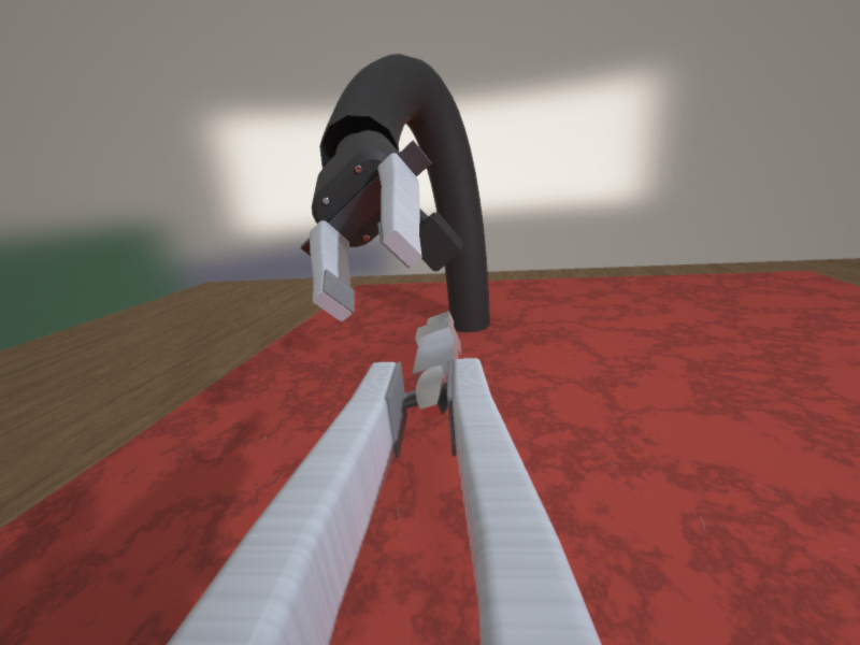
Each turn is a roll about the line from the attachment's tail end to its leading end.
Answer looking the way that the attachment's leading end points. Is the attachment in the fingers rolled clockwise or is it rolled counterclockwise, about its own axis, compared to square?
counterclockwise
